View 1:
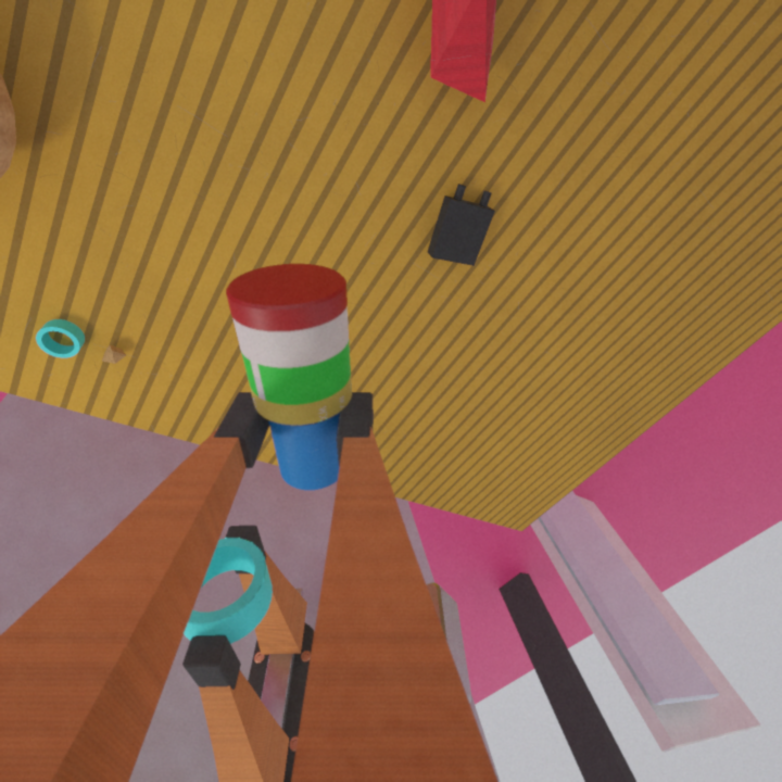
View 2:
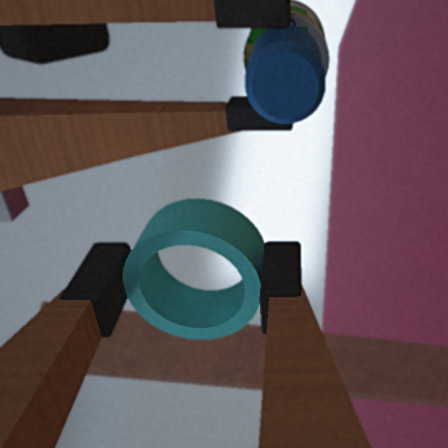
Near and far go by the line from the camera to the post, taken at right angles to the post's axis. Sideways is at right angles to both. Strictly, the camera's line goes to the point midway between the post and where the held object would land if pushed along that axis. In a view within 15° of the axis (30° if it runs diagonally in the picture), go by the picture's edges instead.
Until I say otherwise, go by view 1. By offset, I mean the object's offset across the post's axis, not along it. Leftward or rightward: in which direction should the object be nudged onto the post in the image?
Rightward
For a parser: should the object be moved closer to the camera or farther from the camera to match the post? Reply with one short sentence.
It should be moved farther from the camera.
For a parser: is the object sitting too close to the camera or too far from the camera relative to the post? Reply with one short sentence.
It is too close to the camera.
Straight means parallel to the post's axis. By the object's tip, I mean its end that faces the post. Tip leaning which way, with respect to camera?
Away from the camera.
